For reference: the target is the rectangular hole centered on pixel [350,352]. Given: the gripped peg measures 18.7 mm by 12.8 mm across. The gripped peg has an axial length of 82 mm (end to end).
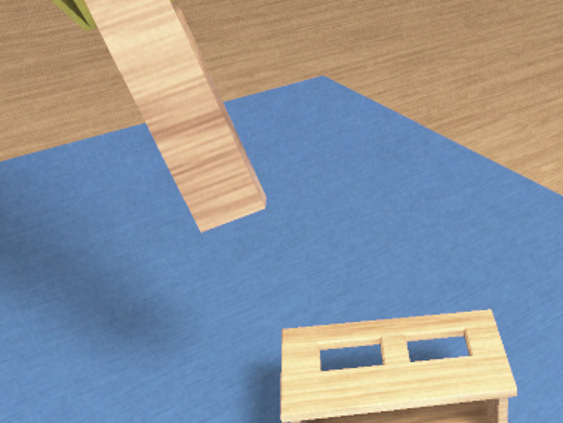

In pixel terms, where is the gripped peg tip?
(234, 214)
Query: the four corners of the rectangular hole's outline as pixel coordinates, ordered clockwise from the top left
(319, 342), (379, 336), (383, 363), (320, 370)
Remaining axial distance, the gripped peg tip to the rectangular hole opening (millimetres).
56 mm
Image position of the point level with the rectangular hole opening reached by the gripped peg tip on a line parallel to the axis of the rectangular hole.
(262, 367)
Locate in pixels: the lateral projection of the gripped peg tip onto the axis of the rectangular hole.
(336, 202)
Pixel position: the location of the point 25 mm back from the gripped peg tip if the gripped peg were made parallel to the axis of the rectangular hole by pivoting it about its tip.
(219, 131)
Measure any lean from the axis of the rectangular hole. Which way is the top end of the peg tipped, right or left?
It's tipped left.
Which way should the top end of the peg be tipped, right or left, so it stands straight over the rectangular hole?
It should be tipped right.
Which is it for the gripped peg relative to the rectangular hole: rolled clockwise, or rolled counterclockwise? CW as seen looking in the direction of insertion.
Counterclockwise
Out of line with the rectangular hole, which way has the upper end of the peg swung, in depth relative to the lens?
Away from the lens
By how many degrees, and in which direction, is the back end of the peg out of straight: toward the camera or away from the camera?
15°, away from the camera
